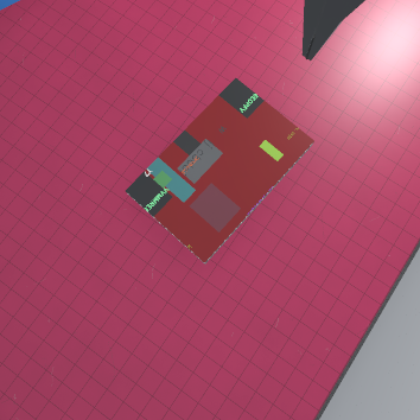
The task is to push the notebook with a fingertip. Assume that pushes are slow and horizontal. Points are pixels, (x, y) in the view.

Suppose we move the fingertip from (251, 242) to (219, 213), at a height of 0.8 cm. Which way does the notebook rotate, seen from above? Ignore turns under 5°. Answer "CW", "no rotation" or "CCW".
CW
